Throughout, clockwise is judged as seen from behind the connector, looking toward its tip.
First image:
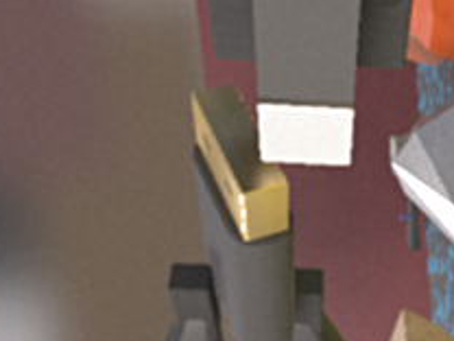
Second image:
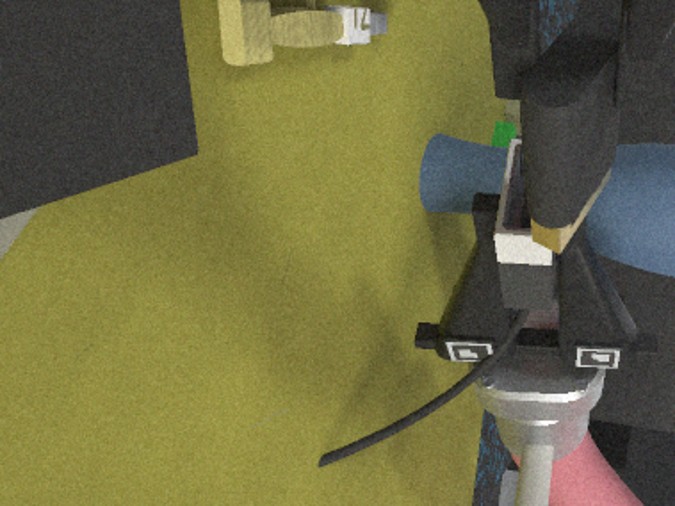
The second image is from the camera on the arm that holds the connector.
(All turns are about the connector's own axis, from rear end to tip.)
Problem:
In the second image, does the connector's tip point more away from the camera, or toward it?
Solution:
away
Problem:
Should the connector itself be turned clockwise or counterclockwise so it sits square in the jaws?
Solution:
counterclockwise
